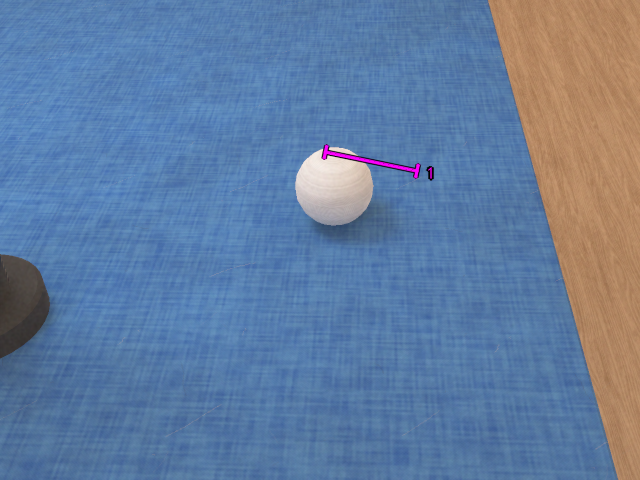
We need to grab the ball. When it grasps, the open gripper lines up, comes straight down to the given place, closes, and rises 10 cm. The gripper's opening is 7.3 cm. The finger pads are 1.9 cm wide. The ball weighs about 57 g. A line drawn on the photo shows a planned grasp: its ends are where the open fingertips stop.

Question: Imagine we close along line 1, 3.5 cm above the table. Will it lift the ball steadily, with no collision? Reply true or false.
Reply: false

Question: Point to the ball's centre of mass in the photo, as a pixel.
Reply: (334, 186)
